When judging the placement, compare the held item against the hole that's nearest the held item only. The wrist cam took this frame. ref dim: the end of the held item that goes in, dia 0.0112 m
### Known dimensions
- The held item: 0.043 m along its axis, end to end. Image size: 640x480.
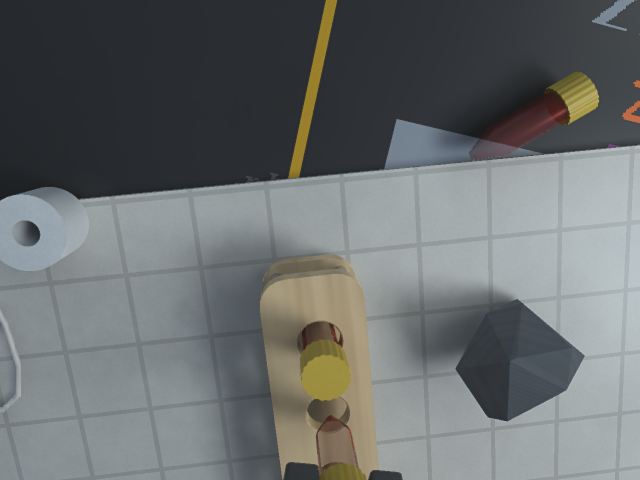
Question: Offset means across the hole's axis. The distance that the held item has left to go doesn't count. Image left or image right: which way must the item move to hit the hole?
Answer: Image left
